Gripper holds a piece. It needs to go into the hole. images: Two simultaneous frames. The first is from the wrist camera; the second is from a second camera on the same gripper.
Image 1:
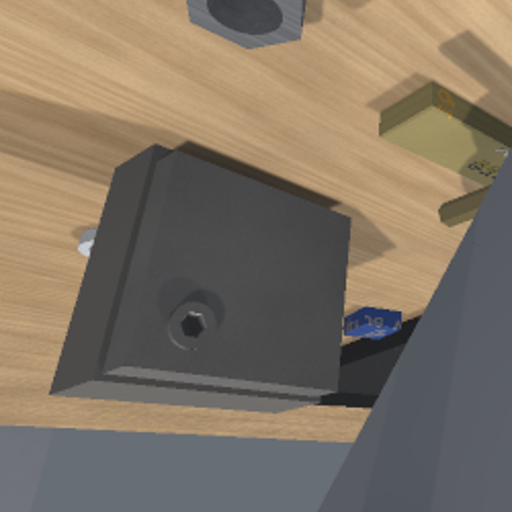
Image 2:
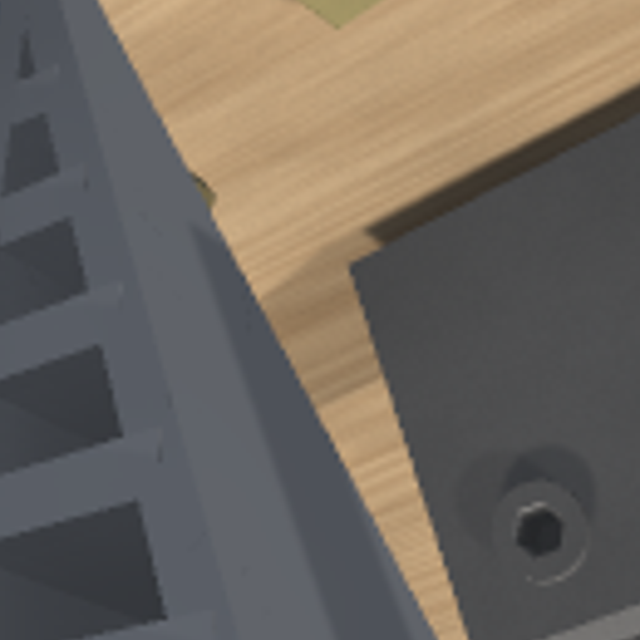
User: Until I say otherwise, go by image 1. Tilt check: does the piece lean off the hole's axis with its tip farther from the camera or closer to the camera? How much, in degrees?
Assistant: 0.0°
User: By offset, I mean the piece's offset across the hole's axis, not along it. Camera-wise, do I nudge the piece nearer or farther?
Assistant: nearer
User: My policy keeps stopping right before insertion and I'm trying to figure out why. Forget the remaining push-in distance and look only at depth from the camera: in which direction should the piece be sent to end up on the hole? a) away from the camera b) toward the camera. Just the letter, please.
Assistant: b
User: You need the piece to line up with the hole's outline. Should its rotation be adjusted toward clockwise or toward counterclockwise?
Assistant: It should be adjusted toward counterclockwise.
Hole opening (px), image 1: (193, 324)
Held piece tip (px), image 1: (445, 215)
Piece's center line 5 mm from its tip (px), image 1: (464, 208)
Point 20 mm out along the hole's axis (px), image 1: (244, 305)
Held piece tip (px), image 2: (194, 207)
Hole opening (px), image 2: (538, 529)
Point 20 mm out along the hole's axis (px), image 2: (458, 481)
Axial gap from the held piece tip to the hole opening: 75 mm
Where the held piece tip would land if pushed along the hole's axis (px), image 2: (560, 458)
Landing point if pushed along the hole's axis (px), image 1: (219, 302)
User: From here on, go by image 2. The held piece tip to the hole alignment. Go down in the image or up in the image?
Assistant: Down
